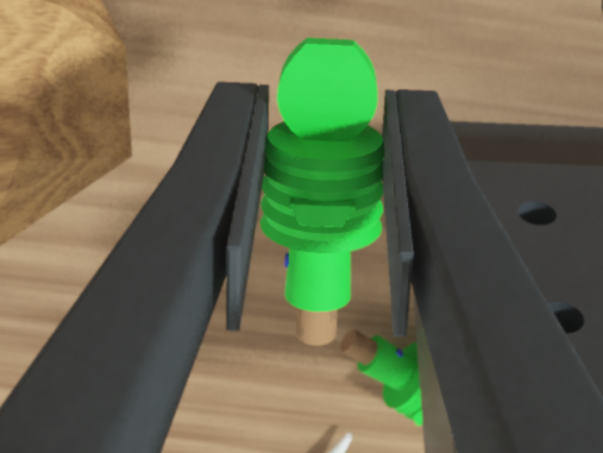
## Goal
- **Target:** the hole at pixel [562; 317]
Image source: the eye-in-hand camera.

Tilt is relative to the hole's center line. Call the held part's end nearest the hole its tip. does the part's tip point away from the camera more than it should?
no

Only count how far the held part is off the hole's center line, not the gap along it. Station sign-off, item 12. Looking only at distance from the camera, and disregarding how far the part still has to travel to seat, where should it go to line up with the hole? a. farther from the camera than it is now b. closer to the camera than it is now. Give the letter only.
a

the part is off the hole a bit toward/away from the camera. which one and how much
toward, 10.8 mm

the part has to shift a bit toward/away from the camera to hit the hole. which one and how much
away, 10.8 mm

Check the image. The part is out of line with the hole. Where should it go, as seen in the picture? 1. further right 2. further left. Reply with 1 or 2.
1
